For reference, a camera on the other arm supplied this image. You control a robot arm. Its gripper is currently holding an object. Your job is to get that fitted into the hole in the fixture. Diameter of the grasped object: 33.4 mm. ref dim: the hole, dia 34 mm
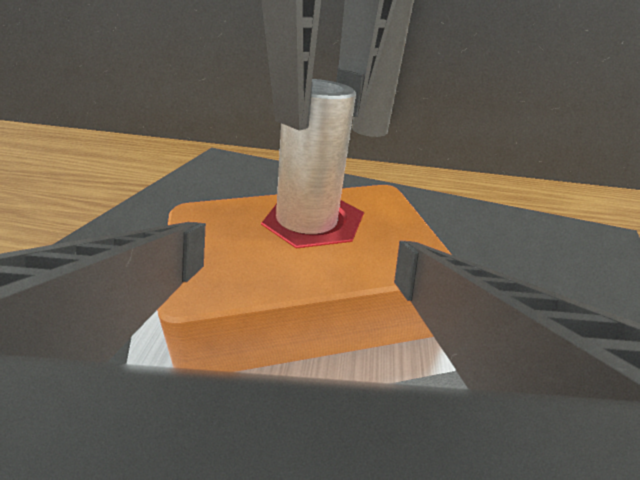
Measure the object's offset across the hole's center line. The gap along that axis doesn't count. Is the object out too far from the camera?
No
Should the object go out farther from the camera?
Yes
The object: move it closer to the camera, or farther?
Farther
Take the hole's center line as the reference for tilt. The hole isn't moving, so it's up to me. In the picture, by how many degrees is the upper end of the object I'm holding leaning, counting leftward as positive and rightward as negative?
-4.8°
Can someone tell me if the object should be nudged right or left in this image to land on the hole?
It should be nudged right.
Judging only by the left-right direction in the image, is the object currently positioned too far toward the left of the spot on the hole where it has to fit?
Yes
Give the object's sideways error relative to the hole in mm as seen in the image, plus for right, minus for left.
-3.9 mm
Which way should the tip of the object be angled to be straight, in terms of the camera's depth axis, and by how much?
Away from the camera, 2.3°
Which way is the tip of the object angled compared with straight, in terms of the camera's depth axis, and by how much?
Toward the camera, 2.3°
